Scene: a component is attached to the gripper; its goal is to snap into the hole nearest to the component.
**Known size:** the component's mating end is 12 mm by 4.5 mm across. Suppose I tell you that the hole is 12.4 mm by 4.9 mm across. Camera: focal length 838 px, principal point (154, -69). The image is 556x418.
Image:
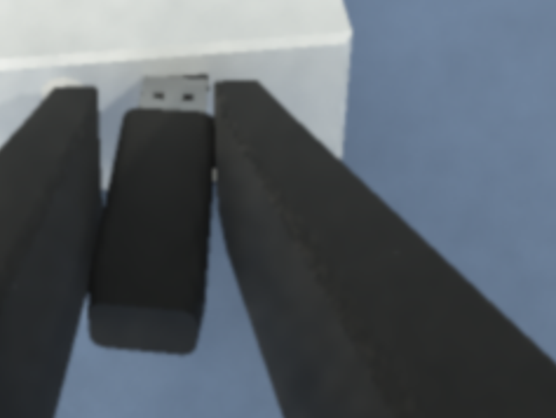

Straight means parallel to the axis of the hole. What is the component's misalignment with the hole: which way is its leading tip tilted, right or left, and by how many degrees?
Right, 8 degrees

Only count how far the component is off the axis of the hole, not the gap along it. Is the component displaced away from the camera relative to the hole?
No

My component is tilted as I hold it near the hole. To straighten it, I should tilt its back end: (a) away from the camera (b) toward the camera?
a
